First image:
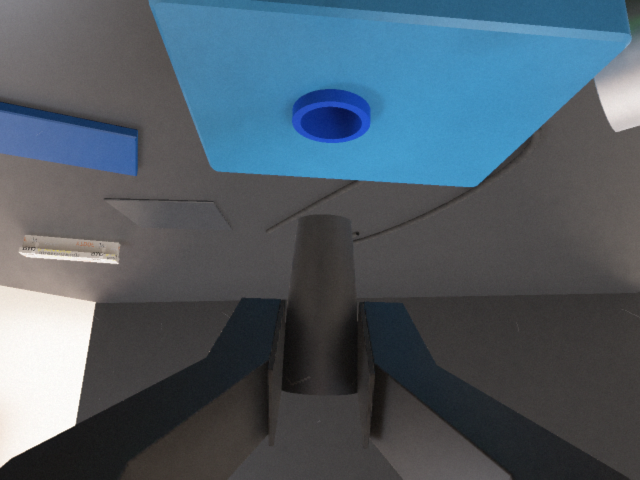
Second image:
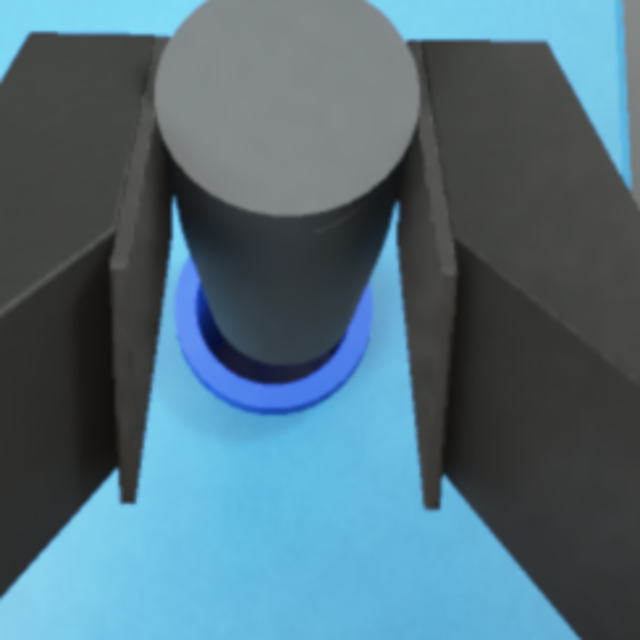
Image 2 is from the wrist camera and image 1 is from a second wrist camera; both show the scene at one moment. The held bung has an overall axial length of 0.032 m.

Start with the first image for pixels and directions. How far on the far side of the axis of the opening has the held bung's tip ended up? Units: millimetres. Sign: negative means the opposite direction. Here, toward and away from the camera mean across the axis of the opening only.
-5.6

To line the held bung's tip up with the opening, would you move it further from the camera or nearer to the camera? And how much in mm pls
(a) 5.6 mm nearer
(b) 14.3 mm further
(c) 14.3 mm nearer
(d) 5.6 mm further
d

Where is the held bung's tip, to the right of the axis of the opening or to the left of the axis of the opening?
Left

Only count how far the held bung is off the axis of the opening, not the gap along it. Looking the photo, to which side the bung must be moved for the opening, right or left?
Right
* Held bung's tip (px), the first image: [324, 221]
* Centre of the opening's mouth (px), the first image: [331, 124]
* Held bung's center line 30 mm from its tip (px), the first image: [319, 376]
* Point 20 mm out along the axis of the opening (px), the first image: [328, 206]
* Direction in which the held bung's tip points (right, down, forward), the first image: [0.03, -0.98, 0.21]
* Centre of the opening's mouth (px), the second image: [273, 304]
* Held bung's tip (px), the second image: [283, 289]
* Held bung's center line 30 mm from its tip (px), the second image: [286, 108]
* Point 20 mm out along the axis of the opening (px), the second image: [273, 235]
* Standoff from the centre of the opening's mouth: 25.3 mm
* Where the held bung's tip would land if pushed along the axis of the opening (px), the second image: [281, 368]
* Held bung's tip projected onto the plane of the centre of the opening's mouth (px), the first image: [328, 110]

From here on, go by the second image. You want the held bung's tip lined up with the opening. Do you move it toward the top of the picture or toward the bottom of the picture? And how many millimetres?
Up, 5.6 mm

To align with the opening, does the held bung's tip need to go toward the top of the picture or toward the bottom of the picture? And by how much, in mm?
Up, 5.6 mm
